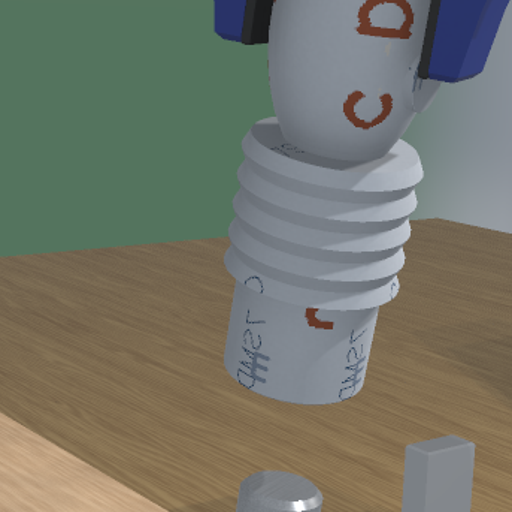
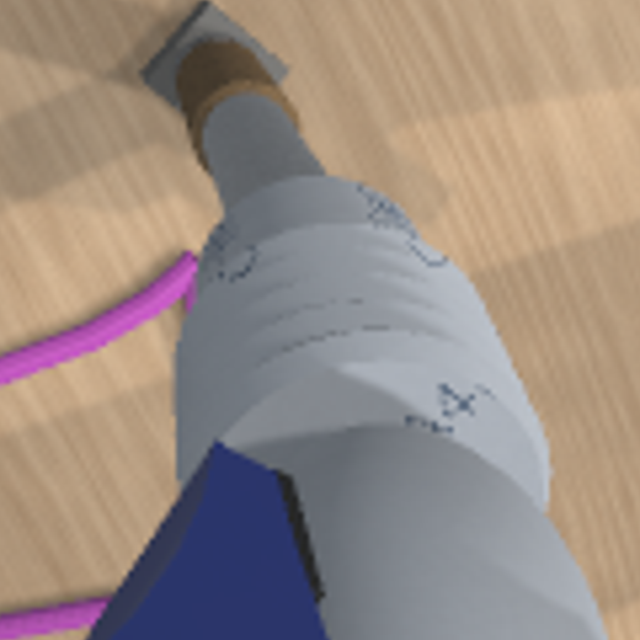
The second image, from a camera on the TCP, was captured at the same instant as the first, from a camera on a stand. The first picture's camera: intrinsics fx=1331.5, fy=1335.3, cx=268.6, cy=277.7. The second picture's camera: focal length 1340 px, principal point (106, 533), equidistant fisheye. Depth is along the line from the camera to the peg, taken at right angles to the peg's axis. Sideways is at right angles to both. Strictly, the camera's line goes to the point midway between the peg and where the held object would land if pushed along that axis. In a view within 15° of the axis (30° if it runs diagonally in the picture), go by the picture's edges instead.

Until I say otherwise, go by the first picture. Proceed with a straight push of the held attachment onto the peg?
Not yet. Tilt the held attachment's rear end 8 deg farther from the camera, pivoting on its leading end. Shift the held attachment 1 mm right and 1 mm closer to the camera. Then guide it straight on.
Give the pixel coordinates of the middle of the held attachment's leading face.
(293, 370)
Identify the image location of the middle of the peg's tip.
(282, 485)
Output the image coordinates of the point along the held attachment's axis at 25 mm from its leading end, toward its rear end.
(317, 237)
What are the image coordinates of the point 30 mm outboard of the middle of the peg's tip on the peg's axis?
(309, 324)
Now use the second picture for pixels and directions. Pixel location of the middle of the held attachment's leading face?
(313, 285)
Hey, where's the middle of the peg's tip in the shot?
(298, 242)
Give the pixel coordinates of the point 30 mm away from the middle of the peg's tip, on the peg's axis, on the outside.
(336, 325)
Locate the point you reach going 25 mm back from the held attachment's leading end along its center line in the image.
(344, 408)
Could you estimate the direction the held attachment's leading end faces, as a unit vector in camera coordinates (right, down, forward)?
[0.02, -0.59, 0.81]
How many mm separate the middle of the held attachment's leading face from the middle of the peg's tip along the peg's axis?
21 mm
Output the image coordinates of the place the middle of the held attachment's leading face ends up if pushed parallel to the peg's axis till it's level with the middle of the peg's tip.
(288, 232)
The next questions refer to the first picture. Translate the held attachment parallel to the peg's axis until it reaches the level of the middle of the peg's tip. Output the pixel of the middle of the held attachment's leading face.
(274, 481)
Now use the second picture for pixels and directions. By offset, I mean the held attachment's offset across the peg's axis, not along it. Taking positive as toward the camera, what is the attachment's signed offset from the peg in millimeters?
+2 mm
